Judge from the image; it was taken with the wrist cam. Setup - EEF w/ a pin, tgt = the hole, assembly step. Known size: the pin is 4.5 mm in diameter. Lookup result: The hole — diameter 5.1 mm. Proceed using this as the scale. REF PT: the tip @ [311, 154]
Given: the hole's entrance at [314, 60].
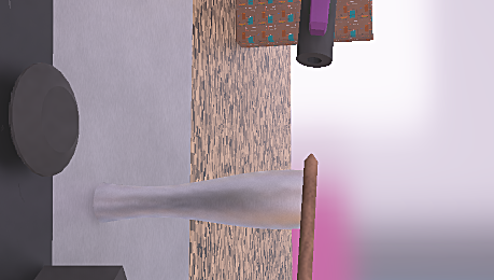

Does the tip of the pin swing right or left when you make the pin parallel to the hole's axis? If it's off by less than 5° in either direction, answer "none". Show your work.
Tip at [311, 154]
30 mm back along its center line: [306, 242]
If it were straight, that would be at [304, 246]
The difference has a component of 2.1 px right
At about 3.23 px/mm, that's 2.1 / 3.23 = 0.7 mm
Its back end leans asin(0.7 / 30) = 1° that way, so its tip points left
So: none
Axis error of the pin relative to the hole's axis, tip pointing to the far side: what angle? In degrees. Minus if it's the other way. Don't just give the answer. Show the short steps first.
If it were straight, the pin would be seen about 75° from end-on
It's seen about 64° from end-on
Its back end leans 75 - 64 = 11° to the near side, so its tip points to the far side
So: 11
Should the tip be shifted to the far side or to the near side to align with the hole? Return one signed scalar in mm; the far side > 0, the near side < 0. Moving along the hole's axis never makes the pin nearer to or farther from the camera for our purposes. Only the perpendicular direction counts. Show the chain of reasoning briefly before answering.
Tip at [311, 154], hole at [314, 60]
Gap along the axis ≈ 31.4 mm
Pushed straight in, it lands at [318, 65]
Its miss has a component of 5.1 px to the far side
Scale that way ≈ 1.21 px/mm
Offset = 5.1 / 1.21 = 4.2 mm
So: -4.2
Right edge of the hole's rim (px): [321, 61]
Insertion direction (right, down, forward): [0.08, -0.96, 0.27]
